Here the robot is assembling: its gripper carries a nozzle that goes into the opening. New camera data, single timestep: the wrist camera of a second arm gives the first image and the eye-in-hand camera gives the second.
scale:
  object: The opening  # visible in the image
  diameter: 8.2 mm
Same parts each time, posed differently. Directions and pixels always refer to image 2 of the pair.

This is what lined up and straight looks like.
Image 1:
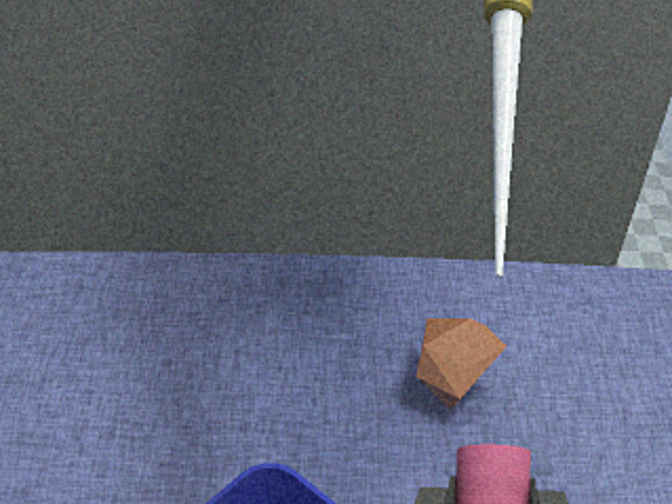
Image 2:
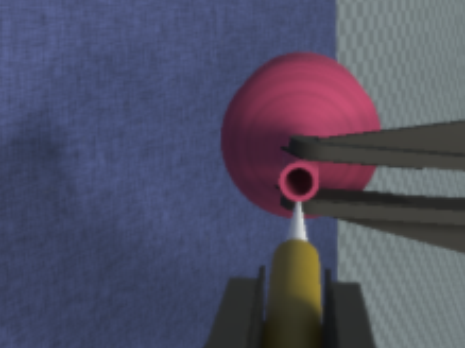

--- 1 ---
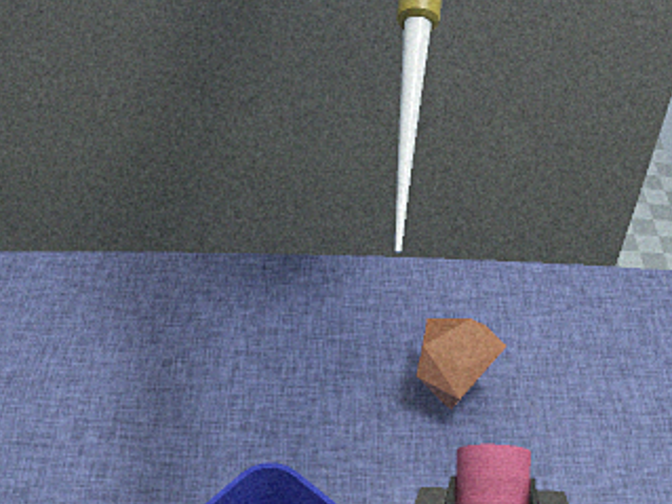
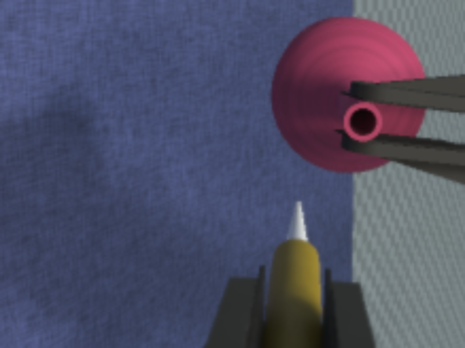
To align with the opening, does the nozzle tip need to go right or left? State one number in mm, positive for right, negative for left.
18.7
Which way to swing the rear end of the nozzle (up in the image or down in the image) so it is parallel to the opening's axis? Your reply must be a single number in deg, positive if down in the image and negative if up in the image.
0
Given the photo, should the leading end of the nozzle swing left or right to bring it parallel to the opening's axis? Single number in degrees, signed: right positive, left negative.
0
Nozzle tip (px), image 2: (298, 203)
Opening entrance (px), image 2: (363, 122)
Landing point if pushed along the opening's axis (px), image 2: (299, 175)

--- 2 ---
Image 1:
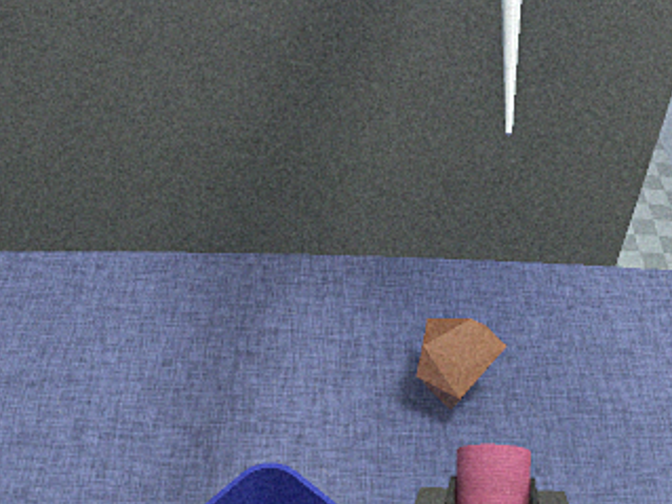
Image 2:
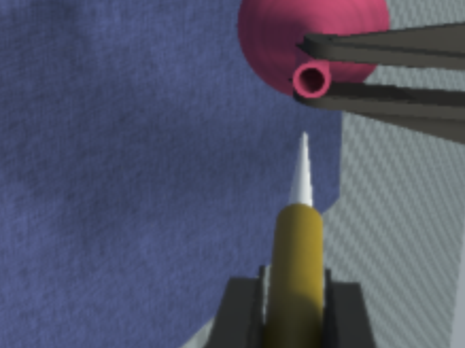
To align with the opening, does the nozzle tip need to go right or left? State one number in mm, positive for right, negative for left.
1.3
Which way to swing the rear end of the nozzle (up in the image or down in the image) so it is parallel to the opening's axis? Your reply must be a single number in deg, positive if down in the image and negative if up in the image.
-1
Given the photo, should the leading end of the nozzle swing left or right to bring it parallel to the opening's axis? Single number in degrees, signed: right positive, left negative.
0
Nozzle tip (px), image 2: (304, 134)
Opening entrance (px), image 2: (311, 80)
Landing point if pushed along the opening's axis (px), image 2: (307, 76)

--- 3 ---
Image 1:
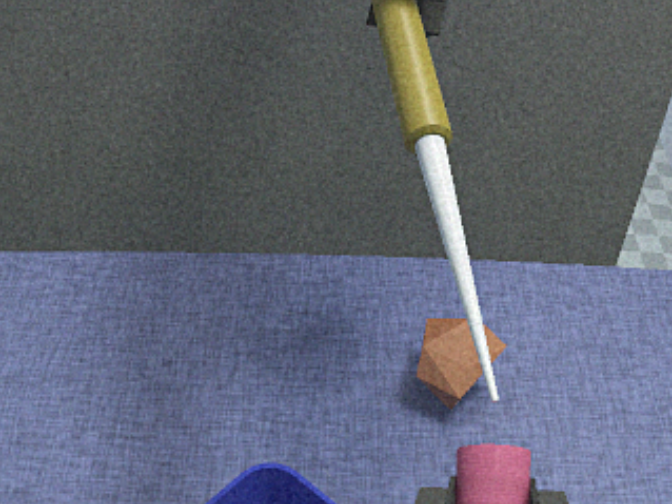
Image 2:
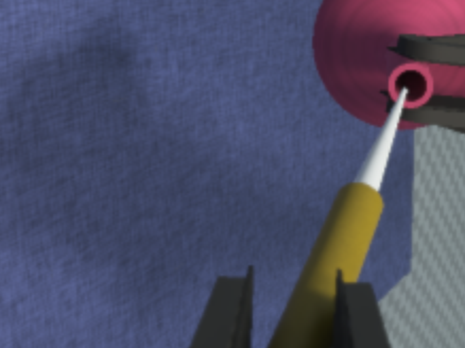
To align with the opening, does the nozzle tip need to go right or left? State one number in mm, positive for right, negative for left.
1.9
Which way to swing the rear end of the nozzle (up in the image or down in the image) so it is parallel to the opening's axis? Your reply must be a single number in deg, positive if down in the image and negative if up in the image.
-14
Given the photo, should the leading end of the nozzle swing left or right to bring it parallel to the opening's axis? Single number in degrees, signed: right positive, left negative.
-11
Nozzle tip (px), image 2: (404, 90)
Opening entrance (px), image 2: (410, 85)
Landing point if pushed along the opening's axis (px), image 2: (403, 84)
